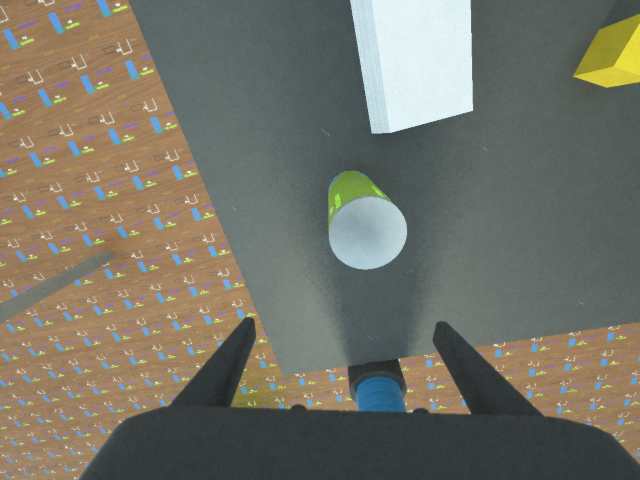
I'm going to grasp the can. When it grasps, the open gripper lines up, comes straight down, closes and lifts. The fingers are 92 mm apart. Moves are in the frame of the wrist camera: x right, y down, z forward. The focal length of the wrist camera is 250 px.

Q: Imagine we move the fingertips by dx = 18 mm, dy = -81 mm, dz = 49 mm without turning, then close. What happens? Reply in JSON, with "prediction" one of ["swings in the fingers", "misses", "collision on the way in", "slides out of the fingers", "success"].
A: {"prediction": "slides out of the fingers"}
